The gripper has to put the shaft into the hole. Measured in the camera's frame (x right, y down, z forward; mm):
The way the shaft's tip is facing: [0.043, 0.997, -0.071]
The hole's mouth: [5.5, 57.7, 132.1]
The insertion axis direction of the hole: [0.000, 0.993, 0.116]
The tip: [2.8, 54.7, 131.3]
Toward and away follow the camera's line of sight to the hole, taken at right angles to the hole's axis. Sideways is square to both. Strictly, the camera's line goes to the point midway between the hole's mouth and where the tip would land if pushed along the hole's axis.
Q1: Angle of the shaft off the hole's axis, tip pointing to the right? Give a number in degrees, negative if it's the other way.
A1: 3
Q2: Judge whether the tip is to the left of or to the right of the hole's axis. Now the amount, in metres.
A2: left, 0.0027 m
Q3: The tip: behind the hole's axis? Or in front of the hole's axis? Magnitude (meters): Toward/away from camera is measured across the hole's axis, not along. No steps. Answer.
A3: in front, 0.0005 m
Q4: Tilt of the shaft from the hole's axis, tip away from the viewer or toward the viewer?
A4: toward
